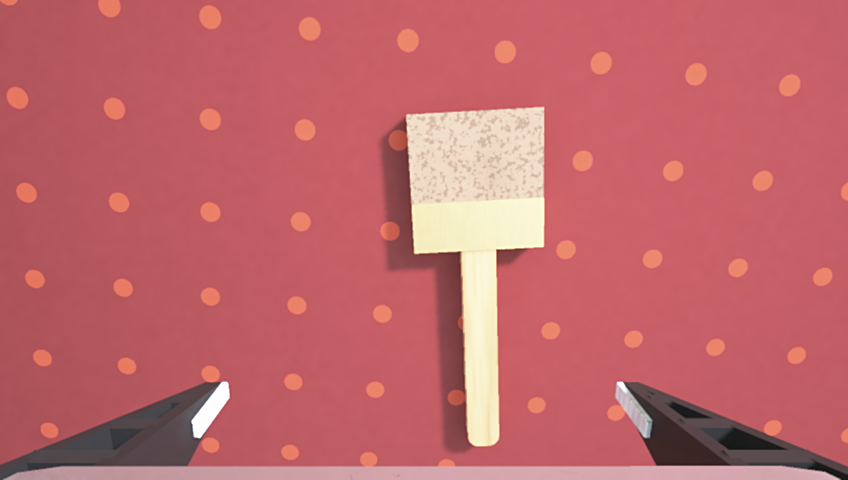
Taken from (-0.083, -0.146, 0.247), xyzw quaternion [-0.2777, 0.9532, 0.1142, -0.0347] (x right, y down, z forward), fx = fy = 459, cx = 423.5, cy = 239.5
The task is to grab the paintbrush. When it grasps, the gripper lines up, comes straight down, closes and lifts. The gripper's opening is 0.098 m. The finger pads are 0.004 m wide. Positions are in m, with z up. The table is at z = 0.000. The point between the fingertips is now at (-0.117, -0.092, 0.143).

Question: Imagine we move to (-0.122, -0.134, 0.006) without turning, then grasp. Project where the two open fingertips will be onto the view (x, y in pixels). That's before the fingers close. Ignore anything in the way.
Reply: (380, 189) and (565, 190)

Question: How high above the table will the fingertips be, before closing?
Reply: 0.006 m

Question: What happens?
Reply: It's held firmly, and lifts cleanly.
